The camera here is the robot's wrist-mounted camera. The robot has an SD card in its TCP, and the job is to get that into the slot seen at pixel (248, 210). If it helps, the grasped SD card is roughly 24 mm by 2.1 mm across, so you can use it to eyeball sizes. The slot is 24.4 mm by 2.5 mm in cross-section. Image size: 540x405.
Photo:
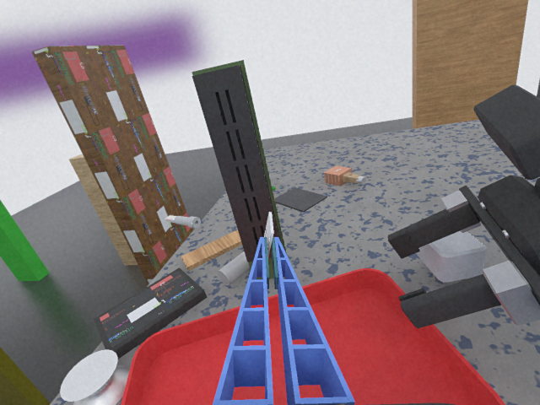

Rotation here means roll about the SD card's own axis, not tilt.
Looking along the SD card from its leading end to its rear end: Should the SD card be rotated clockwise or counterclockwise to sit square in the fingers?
Clockwise
